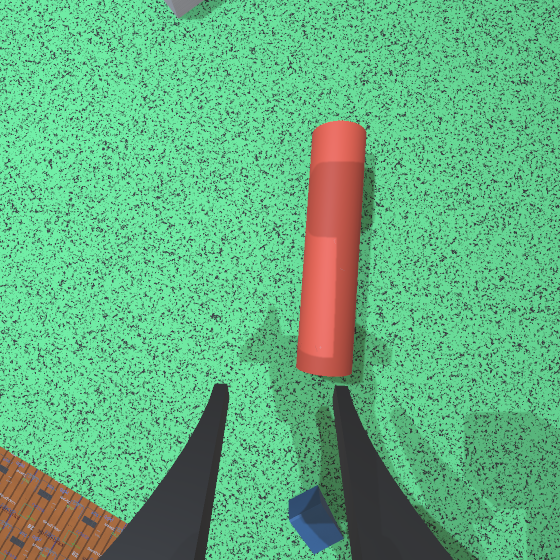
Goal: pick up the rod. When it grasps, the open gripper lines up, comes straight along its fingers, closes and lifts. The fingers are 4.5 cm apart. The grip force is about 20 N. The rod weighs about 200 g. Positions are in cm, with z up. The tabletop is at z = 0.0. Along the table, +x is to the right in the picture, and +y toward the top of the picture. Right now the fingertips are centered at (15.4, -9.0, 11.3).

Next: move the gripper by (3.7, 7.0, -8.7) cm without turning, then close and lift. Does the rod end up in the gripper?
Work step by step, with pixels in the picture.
Open fingertips: (300, 253) and (363, 254)
Their height above the table: 2.6 cm
Way in: clear.
The fingers overlap it by 2.3 cm from their tips.
Width at the pads: 3.9 cm
Once gripped, the pads press on it about 5° from head-on.
Weight: about 200 g
Center of mass: (331, 250)
The pads can hold that.
Answer: Yes
